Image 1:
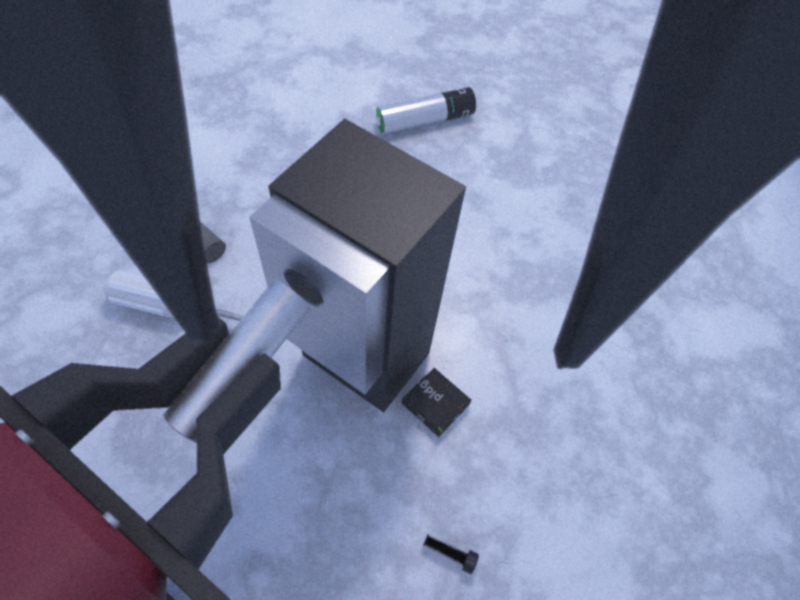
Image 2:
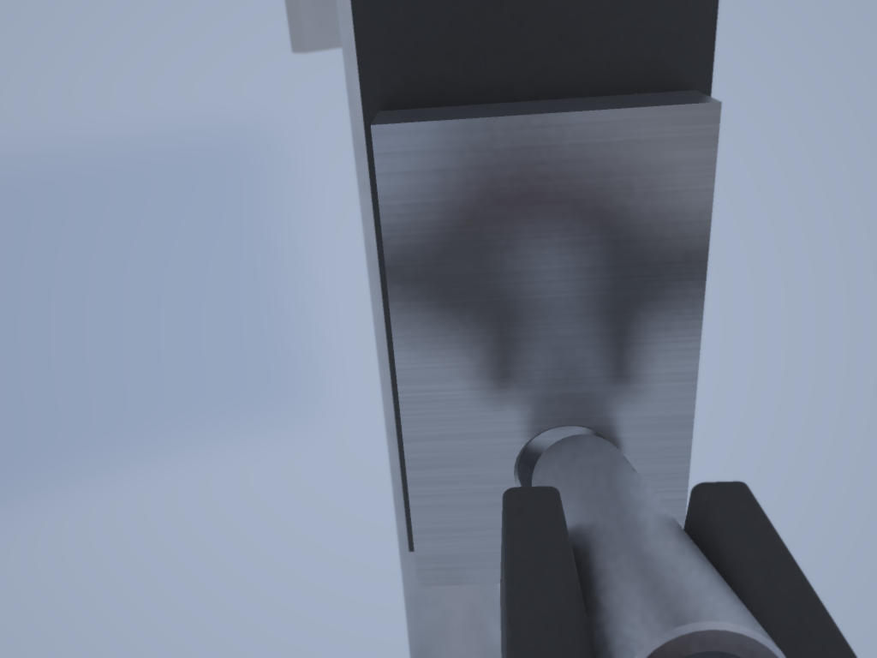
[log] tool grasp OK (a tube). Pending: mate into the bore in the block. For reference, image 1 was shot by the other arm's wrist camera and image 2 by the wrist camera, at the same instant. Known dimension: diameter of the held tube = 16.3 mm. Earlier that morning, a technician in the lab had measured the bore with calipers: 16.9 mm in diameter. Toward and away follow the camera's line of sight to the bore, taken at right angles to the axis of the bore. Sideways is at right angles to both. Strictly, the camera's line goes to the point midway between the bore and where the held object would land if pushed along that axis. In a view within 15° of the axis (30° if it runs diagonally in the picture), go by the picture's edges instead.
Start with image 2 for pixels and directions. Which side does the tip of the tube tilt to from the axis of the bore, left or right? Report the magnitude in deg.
5° left
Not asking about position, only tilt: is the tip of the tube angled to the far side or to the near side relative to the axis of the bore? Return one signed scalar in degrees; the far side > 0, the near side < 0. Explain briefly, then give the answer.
If it were straight, the tube would be seen about 37° from end-on
It's seen about 22° from end-on
Its back end leans 37 - 22 = 15° to the near side, so its tip points to the far side
So: 15
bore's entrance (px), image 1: (303, 288)
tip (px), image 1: (293, 293)
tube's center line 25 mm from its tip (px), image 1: (246, 350)
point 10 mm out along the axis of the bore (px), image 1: (284, 307)
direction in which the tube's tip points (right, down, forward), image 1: [0.60, -0.78, 0.17]
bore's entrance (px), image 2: (568, 471)
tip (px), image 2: (581, 482)
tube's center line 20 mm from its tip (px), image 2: (609, 532)
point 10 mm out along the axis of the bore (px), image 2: (577, 509)
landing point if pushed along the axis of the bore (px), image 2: (578, 469)
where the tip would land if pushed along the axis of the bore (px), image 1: (300, 286)
